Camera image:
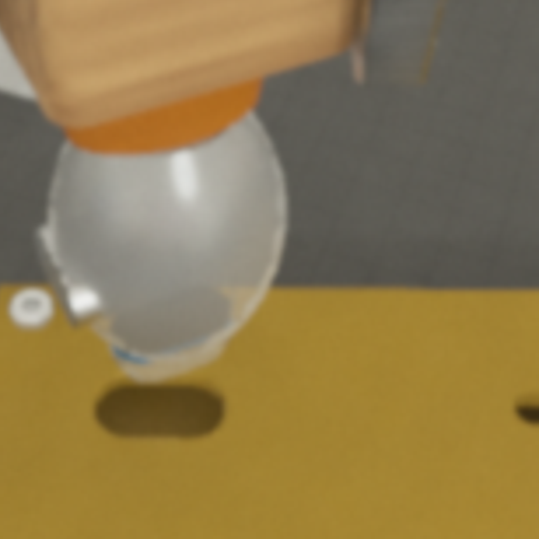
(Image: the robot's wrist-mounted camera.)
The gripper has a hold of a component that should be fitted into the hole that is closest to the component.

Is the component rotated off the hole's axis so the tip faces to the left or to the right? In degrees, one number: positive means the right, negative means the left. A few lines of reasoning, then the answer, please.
Tip at [173, 353]
50 mm back along its center line: [160, 19]
If it were straight, that would be at [171, 30]
The difference has a component of 11.0 px to the left
At about 9.72 px/mm, that's 11.0 / 9.72 = 1.1 mm
Its back end leans asin(1.1 / 50) = 1° that way, so its tip points to the right
Final answer: 1
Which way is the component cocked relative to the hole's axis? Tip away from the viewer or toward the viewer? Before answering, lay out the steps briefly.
If it were straight, the component would be seen about 39° from end-on
It's seen about 41° from end-on
Its back end leans 41 - 39 = 2° away from the viewer, so its tip points toward the viewer
Final answer: toward
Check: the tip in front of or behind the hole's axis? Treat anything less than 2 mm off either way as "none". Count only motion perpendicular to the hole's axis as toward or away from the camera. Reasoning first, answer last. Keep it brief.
Tip at [173, 353], hole at [159, 404]
Gap along the axis ≈ 11.5 mm
Pushed straight in, it lands at [173, 412]
Its miss has a component of 8.1 px toward the viewer
Scale that way ≈ 6.57 px/mm
Offset = 8.1 / 6.57 = 1.2 mm
Final answer: none
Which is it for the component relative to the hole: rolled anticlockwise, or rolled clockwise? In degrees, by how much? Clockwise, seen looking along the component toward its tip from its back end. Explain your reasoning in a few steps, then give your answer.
Across its tip, its midline runs from [126, 369] to [218, 336]
Matched to the hole, that would run from [123, 353] to [223, 352]
So it's rolled about 25° anticlockwise
Final answer: anticlockwise, 25°
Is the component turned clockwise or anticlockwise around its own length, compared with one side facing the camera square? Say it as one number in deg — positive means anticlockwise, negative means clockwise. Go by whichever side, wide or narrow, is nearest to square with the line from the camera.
22
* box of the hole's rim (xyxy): [94, 373, 225, 436]
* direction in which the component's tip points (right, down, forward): [0.03, 0.85, 0.52]
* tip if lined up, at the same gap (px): [158, 345]
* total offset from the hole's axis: 2.1 mm
